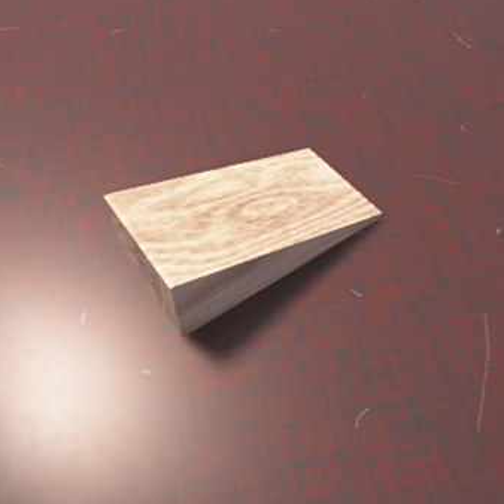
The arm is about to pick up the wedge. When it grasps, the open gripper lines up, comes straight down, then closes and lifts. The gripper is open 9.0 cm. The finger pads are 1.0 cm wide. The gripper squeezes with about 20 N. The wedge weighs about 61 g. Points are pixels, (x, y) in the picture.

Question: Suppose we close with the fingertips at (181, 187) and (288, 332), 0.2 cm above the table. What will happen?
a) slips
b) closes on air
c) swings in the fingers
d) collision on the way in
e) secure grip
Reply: e
